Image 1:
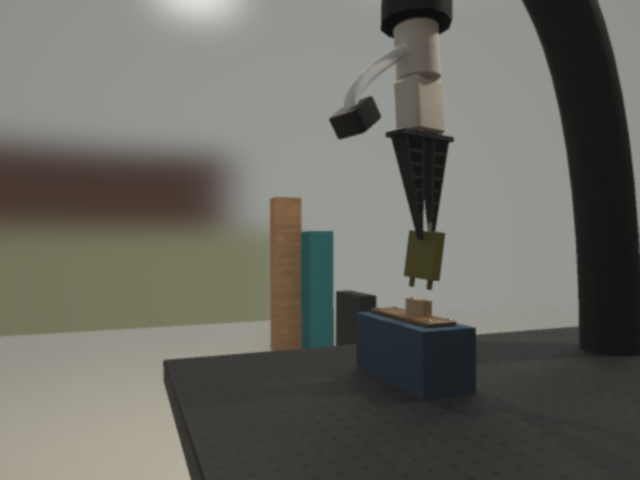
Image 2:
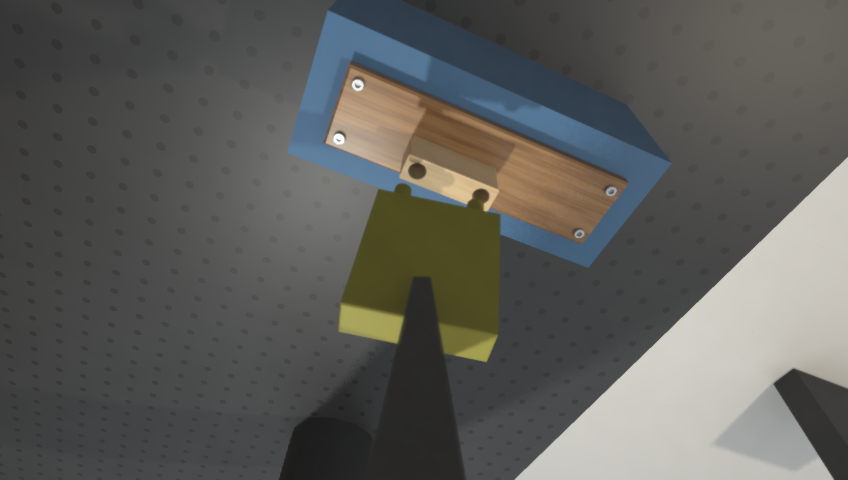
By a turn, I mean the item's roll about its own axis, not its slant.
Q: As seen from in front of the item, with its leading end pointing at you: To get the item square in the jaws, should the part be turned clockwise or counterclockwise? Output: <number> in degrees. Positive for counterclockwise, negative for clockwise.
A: -9

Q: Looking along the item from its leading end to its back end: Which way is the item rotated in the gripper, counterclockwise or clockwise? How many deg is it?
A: counterclockwise, 9 degrees

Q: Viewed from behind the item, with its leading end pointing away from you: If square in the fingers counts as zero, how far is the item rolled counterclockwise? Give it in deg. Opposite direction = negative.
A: -9

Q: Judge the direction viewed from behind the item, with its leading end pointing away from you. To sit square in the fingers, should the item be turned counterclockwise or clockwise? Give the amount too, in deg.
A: counterclockwise, 9 degrees
